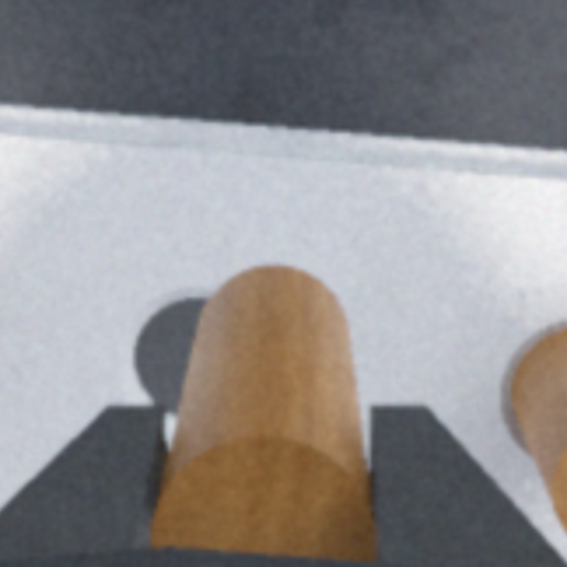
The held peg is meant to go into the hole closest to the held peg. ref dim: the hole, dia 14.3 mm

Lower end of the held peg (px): (273, 340)
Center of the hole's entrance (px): (197, 365)
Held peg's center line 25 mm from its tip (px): (270, 408)
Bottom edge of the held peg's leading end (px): (274, 413)
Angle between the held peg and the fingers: 7°
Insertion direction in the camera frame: [0.00, -0.30, 0.95]
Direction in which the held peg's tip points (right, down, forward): [-0.01, -0.30, 0.95]

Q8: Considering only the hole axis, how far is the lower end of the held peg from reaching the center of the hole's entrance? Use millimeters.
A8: Hard to tell from nearly end-on: about 23 to 44 mm. A side view would settle it.
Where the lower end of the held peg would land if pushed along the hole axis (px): (279, 279)

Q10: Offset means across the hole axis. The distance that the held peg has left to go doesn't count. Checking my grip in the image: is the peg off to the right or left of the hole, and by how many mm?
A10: Right, 9 mm

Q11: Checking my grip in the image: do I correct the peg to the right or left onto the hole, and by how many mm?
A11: Left, 9 mm

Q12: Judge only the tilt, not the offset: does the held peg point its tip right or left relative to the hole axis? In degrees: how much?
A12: 1° left

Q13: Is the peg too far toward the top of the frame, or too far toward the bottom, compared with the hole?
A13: Too far toward the top

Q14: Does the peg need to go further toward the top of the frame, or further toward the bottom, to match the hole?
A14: Further toward the bottom
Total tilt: 1°
